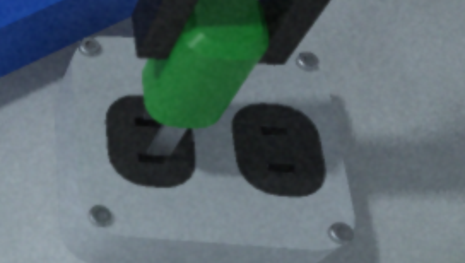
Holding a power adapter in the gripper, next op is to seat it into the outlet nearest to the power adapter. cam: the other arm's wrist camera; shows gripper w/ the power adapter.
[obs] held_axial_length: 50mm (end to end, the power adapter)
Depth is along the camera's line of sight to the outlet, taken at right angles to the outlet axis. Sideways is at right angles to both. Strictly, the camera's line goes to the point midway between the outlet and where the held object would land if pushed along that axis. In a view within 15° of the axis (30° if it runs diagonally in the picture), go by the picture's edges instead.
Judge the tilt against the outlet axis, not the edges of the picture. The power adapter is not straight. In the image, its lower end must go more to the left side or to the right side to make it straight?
left
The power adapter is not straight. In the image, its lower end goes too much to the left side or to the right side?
right
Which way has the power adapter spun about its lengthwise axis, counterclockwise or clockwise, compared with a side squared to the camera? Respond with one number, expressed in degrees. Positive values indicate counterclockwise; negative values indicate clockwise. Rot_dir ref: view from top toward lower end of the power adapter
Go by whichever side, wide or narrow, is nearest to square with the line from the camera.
29
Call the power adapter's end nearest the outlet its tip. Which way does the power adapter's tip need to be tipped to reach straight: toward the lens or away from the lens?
Away from the lens, by 2°.
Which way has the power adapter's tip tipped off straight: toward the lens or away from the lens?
Toward the lens, by 2°.
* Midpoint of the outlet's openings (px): [150, 139]
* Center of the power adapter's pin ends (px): [155, 136]
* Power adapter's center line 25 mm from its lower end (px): [187, 81]
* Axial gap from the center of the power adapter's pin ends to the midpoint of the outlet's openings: 2.3 mm
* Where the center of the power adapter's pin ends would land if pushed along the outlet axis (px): [153, 140]
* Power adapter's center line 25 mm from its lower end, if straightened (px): [191, 85]
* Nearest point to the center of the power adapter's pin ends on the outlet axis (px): [153, 135]
